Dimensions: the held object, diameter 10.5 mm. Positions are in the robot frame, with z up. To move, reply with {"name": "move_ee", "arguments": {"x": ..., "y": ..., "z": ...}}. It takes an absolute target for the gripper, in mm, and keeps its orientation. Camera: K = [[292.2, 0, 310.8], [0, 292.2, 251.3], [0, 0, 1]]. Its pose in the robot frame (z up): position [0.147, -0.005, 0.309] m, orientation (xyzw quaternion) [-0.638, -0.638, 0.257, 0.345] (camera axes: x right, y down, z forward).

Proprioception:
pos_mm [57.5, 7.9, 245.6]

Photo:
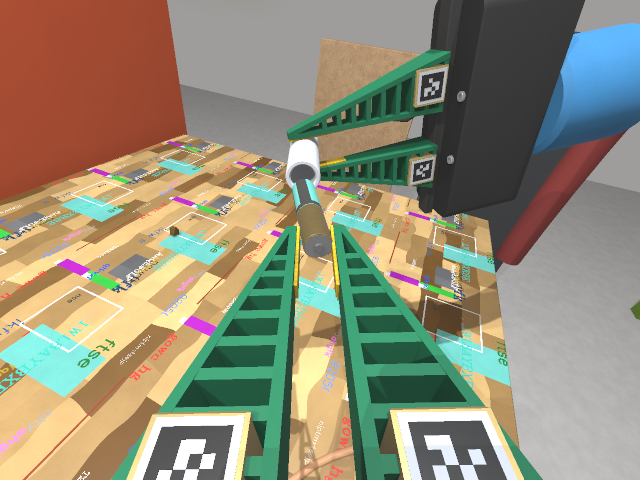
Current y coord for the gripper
7.9 mm
